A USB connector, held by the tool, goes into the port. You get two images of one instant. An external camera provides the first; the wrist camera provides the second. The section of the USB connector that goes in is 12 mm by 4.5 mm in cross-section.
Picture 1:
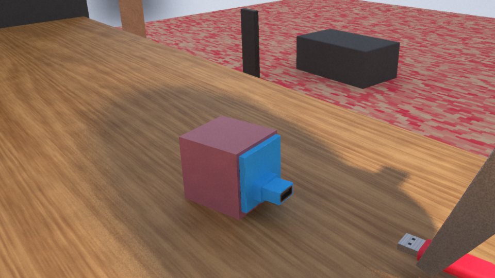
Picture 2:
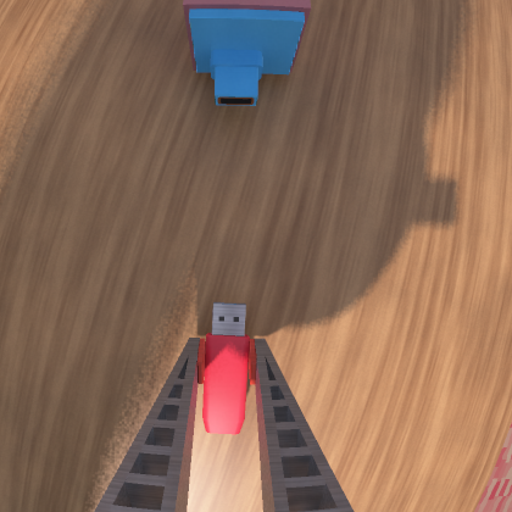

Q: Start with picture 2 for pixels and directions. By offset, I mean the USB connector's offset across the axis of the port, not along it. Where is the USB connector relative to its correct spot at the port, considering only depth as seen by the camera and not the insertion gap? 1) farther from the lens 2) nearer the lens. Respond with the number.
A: 1
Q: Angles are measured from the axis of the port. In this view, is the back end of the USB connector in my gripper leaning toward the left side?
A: Yes
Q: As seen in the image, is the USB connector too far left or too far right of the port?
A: Too far left
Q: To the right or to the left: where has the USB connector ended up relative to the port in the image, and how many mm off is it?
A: To the left, 1.4 mm
